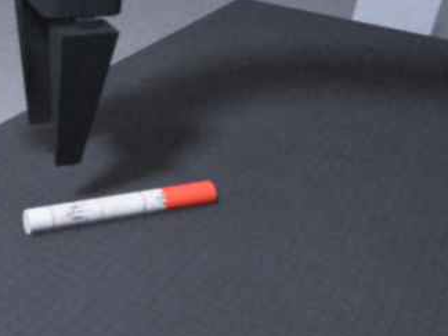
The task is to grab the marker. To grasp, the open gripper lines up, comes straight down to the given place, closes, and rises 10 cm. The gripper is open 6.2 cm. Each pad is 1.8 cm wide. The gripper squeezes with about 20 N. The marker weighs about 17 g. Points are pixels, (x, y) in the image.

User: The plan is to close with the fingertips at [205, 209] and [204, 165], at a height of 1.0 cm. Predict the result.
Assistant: It slips out of the fingers as they lift.
